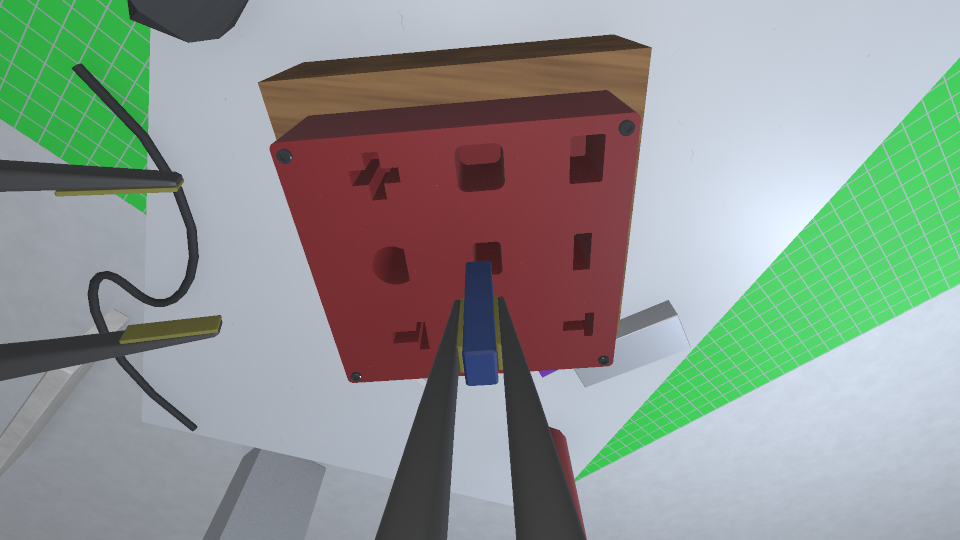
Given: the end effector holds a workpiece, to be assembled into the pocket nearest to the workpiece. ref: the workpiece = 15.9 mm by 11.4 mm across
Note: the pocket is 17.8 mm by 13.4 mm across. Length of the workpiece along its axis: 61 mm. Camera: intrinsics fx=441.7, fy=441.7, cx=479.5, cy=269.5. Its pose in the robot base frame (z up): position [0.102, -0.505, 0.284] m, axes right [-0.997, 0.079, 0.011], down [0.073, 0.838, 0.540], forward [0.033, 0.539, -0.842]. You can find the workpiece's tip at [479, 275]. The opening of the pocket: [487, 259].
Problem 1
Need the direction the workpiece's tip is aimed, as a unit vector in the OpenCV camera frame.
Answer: [-0.01, -0.52, 0.85]

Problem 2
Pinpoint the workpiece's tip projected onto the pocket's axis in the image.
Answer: [487, 268]

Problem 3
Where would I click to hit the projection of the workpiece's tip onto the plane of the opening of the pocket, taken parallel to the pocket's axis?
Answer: [479, 266]

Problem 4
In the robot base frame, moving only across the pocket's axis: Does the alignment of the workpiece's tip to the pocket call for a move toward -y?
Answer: Yes

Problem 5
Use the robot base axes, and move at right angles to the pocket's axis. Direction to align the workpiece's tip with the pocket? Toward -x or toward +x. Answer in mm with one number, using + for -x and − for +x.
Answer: 4

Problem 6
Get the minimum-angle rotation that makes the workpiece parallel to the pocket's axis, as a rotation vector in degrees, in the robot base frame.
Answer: [-1, 0, 0]

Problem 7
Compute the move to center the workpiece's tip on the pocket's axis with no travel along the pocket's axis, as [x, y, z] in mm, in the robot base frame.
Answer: [-4.1, -3.6, 0.0]

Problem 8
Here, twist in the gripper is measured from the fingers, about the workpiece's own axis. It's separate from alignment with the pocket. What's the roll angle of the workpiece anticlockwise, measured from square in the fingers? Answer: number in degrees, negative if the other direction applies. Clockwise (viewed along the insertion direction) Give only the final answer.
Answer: 0

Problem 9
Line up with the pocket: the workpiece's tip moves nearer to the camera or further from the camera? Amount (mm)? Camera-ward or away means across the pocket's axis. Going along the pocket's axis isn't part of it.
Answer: Nearer, 4 mm

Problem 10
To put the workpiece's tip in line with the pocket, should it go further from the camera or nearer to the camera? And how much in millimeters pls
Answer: Nearer, 4 mm

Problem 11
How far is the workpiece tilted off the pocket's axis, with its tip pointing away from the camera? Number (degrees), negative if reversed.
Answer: 1

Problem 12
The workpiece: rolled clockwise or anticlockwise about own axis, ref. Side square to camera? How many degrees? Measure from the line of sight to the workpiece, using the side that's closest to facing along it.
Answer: Anticlockwise, 4 deg

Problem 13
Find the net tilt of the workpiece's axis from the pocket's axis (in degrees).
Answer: 1 deg
